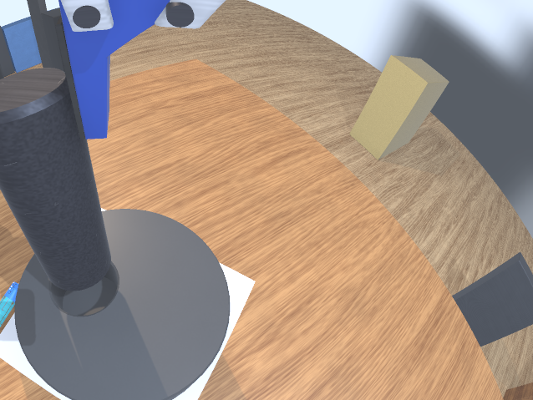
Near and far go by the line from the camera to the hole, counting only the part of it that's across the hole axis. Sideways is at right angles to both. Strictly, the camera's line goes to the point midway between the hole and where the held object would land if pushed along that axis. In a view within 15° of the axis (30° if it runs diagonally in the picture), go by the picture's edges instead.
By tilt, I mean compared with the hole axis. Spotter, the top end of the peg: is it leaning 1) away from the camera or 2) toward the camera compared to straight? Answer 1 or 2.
1

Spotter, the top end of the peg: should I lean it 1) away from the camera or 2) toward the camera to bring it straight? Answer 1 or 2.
2

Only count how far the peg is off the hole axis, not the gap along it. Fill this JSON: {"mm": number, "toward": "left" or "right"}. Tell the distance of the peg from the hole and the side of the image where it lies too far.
{"mm": 1, "toward": "right"}
